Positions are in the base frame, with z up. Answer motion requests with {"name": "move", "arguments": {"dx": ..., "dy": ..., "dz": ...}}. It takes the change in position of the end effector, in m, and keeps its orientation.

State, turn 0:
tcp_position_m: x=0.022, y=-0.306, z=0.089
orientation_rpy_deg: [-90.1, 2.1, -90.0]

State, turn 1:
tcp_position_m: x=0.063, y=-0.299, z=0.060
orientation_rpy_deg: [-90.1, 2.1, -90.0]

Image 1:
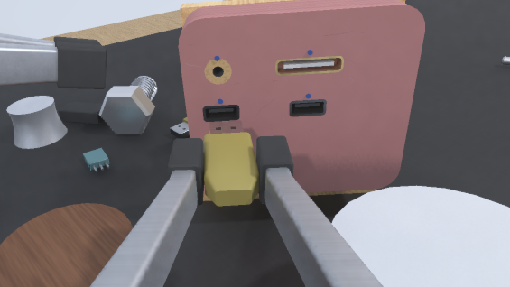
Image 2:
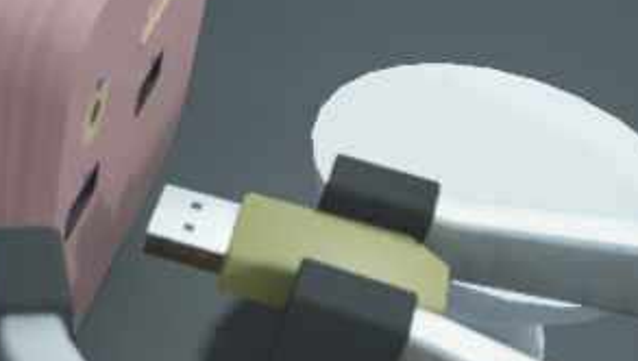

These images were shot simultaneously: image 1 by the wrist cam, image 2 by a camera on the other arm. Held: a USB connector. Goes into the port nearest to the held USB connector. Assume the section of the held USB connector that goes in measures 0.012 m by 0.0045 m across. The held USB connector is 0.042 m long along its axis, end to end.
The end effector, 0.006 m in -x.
{"name": "move", "arguments": {"dx": -0.006, "dy": 0.000, "dz": 0.000}}
